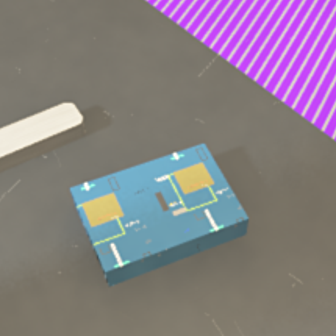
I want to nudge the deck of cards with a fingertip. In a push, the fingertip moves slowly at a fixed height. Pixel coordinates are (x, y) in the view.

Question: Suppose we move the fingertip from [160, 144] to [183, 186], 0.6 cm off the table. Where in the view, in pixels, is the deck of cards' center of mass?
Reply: [159, 211]

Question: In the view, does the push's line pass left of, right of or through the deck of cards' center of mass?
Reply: Right of it

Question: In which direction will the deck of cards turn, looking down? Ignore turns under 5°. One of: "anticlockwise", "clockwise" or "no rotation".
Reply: clockwise
